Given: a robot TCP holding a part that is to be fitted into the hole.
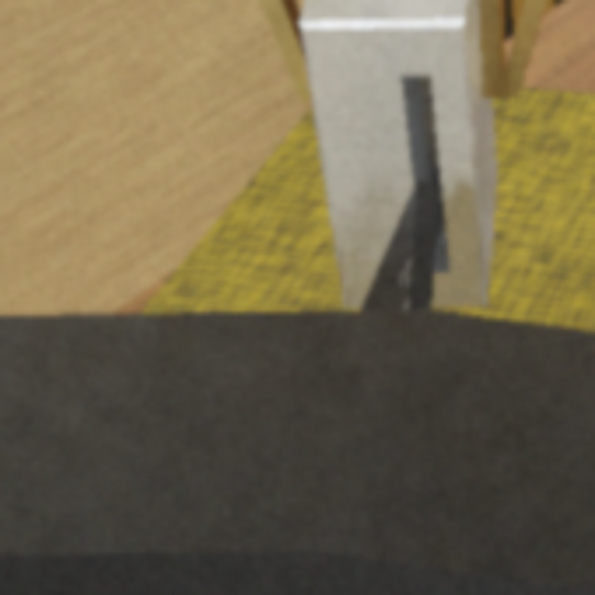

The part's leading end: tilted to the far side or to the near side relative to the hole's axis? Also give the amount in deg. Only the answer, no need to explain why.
1° to the near side
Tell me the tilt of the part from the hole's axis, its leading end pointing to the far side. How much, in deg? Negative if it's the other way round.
-1
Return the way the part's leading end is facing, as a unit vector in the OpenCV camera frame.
[-0.05, -0.66, 0.75]
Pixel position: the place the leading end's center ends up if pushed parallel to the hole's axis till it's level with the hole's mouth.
(397, 206)
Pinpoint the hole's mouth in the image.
(426, 179)
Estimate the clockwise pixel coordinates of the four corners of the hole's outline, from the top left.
(400, 75), (431, 74), (450, 273), (422, 273)
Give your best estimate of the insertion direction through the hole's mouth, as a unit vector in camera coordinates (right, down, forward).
[-0.01, -0.64, 0.77]
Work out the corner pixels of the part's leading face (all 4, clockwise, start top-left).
(416, 178), (438, 184), (360, 357), (340, 352)
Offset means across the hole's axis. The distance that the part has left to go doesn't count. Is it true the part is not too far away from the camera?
No
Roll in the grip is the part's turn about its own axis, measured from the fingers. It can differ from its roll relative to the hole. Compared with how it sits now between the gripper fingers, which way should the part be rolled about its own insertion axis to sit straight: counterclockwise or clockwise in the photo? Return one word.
counterclockwise
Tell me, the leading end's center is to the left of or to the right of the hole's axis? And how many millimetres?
2.6 mm left
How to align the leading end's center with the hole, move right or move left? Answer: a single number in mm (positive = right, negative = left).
2.6
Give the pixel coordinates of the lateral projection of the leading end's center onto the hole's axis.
(418, 244)
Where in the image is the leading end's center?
(387, 272)
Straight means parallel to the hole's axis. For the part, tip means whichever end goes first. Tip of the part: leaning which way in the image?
Left
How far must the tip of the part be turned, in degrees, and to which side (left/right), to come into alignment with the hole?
3 degrees, right
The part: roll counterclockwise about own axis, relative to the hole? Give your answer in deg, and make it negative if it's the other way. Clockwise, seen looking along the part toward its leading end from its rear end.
-24
